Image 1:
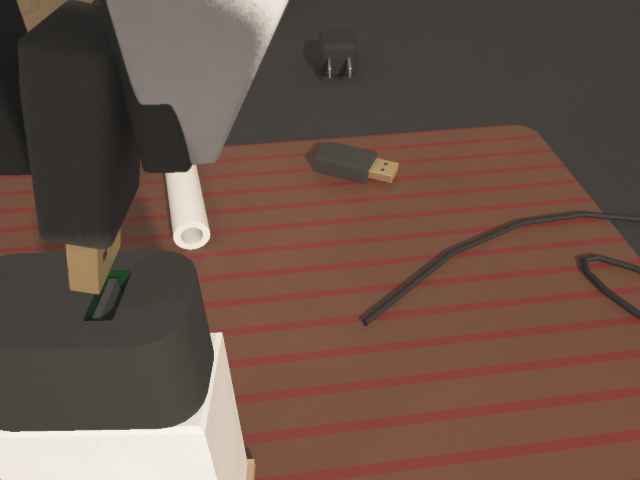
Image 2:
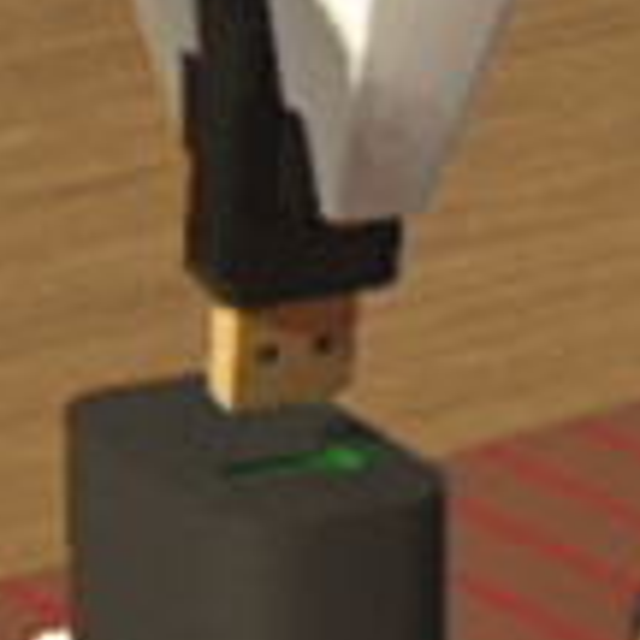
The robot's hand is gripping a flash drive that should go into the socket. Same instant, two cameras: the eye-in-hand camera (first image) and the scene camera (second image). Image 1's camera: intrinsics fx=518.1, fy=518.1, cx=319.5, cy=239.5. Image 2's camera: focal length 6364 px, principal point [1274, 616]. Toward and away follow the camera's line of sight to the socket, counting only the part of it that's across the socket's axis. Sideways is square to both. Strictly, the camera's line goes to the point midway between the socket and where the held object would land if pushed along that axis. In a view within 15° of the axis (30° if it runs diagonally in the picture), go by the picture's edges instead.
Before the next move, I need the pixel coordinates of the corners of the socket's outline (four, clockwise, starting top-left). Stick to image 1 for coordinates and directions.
[105, 270], [132, 269], [112, 320], [82, 321]
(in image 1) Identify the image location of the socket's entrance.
[108, 294]
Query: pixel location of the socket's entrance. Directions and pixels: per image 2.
[288, 464]
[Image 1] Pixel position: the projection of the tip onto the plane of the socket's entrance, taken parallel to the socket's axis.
[107, 296]
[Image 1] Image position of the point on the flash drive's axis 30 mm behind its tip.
[88, 101]
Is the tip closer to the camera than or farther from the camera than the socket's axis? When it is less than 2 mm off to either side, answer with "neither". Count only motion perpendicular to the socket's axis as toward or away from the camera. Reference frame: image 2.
neither
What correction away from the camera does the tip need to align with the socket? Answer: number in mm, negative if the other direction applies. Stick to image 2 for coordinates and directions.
+0.3
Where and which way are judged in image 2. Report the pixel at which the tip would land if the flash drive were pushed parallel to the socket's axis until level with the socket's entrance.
[281, 466]
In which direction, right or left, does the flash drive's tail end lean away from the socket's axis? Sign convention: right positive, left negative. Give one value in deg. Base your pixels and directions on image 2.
+5
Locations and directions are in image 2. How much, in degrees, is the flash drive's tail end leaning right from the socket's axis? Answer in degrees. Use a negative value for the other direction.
+5
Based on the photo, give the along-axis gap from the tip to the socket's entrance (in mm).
6.9 mm
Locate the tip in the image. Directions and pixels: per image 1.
[96, 267]
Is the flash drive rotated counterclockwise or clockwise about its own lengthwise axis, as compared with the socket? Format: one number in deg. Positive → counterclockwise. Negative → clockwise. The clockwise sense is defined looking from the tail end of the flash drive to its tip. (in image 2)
0
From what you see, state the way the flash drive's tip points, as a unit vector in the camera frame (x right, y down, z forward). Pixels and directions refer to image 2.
[-0.15, 0.83, 0.53]
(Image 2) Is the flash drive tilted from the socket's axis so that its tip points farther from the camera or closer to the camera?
Farther
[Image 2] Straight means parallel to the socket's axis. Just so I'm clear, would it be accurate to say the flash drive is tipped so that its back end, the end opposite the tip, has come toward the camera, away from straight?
Yes
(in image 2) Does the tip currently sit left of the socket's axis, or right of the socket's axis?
Left
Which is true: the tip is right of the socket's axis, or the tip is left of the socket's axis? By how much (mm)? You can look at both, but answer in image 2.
Left, 0.6 mm
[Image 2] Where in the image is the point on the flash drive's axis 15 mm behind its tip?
[292, 245]
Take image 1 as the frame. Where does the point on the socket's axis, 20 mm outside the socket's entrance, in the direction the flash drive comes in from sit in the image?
[73, 198]
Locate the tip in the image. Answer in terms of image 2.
[280, 391]
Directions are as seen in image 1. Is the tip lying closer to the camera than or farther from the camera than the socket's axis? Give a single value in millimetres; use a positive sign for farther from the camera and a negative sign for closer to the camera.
-0.6
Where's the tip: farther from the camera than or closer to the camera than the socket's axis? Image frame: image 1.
Closer
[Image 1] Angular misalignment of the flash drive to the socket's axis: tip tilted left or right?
Left
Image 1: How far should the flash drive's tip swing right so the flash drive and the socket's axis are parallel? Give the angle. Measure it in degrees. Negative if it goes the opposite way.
+12
